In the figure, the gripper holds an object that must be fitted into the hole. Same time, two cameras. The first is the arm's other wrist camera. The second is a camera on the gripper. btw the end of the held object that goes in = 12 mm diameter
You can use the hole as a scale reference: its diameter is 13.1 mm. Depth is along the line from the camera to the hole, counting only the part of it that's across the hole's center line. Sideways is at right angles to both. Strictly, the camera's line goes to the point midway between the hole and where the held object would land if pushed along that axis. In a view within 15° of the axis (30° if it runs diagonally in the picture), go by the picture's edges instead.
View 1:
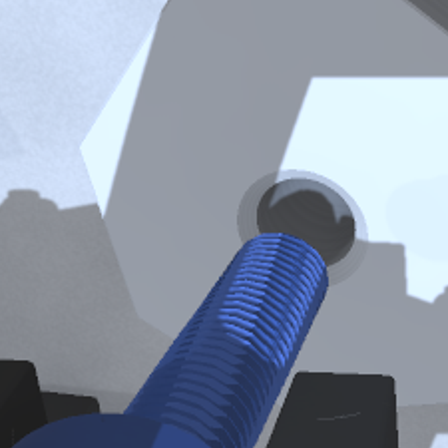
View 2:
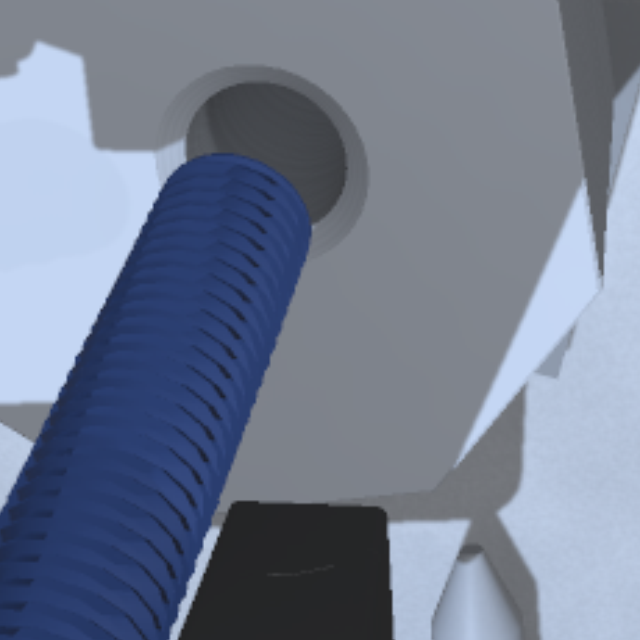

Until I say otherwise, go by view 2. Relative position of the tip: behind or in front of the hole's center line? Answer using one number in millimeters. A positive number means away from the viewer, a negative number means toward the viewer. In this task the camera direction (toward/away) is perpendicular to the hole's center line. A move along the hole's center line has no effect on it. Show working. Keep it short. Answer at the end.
View 2: tip at (236, 219), hole at (262, 168)
View 1: tip at (281, 276), hole at (302, 230)
Let g be the gap along the axis, d the offset away from view 2's camera, and s the offset to the right in view 2
s ≈ -0.2 mm
In view 2 it looks 4.4 mm out along the axis: 0.38 g + 0.92 d = 4.4
In view 1 it looks 6.3 mm out along the axis: 0.48 g - 0.87 d + 0.03 s = 6.3
Solving: g = 12.5 mm, d = -0.4 mm
=> -0.4
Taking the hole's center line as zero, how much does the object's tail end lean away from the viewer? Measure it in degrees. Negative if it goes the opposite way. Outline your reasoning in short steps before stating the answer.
If it were straight, the object would be seen about 24° from end-on
It's seen about 32° from end-on
Its tail end leans 32 - 24 = 8° away from the viewer, so its tip points toward the viewer
=> +8
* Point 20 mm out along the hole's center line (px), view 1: (265, 302)
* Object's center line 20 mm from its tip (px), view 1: (246, 336)
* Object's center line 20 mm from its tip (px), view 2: (175, 361)
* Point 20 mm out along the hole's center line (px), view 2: (219, 263)
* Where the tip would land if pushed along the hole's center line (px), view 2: (262, 163)
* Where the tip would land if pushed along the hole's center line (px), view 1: (303, 233)
